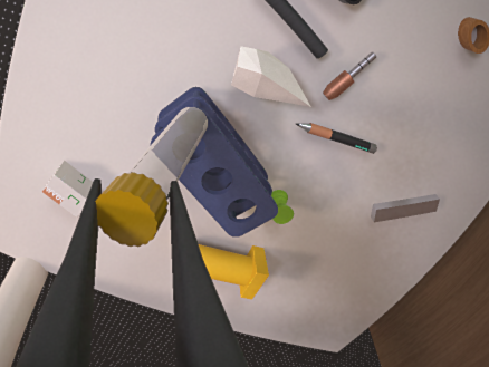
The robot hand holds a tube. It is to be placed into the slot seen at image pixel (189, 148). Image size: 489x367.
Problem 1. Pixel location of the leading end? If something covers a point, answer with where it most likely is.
[192, 121]
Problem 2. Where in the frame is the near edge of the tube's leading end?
[193, 108]
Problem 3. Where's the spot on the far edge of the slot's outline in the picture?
[188, 163]
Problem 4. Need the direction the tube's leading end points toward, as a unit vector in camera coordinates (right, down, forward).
[0.30, -0.48, 0.82]
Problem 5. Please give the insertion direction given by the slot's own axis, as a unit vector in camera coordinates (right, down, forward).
[0.09, -0.53, 0.84]
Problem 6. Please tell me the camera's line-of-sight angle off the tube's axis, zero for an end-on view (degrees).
23°
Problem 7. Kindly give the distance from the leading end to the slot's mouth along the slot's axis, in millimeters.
4.3 mm
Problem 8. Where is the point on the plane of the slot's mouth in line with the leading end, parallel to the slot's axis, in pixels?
[192, 119]
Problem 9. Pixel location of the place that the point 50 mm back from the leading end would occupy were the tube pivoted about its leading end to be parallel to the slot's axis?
[191, 157]
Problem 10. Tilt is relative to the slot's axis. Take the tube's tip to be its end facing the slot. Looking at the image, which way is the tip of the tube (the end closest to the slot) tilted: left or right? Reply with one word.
right
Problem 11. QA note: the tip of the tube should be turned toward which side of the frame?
Left
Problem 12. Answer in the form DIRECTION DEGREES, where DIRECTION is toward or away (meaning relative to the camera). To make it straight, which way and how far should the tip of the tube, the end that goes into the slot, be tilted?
toward 2
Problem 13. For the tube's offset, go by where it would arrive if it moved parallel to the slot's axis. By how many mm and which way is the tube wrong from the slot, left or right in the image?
1.4 mm right
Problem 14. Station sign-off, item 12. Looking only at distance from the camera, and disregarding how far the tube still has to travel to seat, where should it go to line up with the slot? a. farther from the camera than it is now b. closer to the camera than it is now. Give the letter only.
a
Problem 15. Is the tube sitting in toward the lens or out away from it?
in
